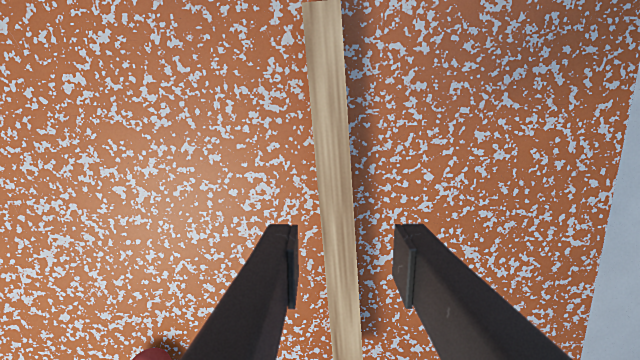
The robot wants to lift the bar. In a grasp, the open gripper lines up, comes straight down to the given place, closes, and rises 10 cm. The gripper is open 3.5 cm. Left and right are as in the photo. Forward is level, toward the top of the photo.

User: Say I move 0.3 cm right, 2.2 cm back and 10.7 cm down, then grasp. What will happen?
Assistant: The fingers miss it, and close on air.

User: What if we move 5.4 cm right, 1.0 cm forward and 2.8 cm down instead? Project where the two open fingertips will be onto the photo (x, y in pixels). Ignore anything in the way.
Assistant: (422, 200) and (500, 200)

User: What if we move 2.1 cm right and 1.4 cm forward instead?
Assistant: (355, 215) and (452, 215)

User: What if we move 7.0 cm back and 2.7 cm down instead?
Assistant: (303, 355) and (374, 355)

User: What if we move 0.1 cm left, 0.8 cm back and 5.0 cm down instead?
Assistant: (301, 221) and (368, 221)
